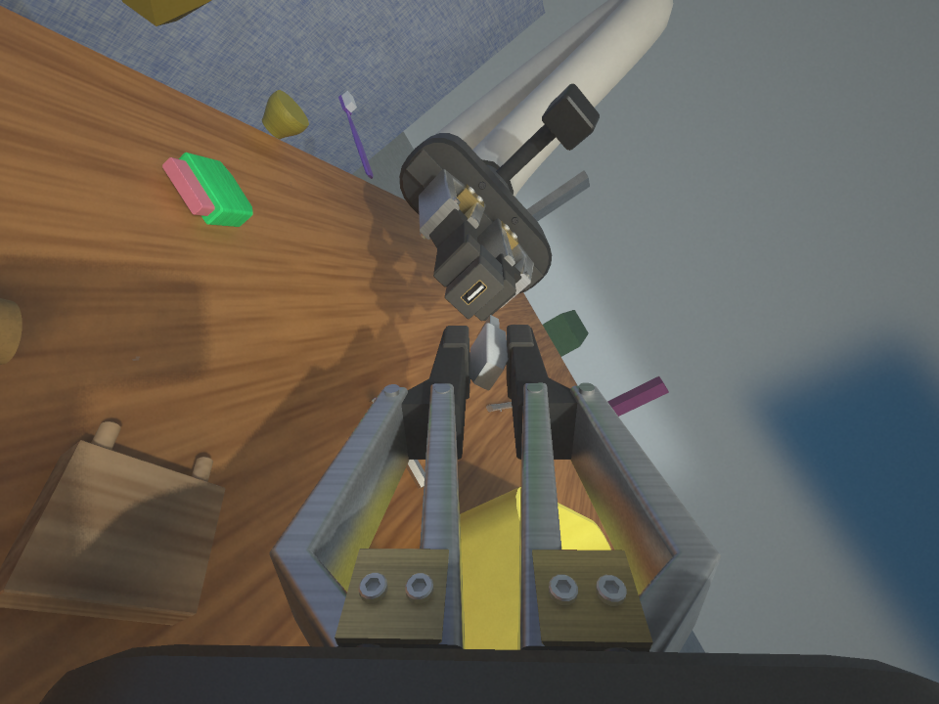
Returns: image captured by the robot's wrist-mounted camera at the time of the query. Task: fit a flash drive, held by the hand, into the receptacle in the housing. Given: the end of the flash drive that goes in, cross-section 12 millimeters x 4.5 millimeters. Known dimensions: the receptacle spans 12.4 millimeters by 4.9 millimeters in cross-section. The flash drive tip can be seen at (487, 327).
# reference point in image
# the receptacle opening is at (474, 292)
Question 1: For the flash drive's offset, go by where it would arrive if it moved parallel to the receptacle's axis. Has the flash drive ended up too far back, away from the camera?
Yes
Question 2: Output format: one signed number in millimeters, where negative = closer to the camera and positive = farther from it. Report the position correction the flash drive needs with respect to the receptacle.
-7.3
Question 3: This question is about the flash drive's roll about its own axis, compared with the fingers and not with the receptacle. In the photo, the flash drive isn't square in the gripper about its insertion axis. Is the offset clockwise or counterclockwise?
Clockwise
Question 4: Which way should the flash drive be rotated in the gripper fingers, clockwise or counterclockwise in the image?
Counterclockwise
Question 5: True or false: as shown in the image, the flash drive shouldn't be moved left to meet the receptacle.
False
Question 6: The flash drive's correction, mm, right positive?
-6.6 mm
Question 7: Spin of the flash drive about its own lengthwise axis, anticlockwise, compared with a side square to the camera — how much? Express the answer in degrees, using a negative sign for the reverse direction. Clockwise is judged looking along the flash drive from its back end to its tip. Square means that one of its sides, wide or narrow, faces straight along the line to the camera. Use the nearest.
-30
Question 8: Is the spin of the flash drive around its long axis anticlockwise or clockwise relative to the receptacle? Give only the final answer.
Anticlockwise
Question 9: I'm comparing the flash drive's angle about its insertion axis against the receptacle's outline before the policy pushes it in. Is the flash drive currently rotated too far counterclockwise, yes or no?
Yes.
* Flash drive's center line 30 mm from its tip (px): (488, 362)
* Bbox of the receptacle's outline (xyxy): [461, 280, 487, 304]
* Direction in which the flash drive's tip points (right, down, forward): [0.03, -0.49, 0.87]
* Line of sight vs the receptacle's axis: 22°
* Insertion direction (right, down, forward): [0.03, -0.49, 0.87]
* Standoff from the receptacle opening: 21.9 mm
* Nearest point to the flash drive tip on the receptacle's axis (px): (472, 311)
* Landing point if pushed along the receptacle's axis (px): (487, 307)
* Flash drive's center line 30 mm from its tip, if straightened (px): (488, 362)
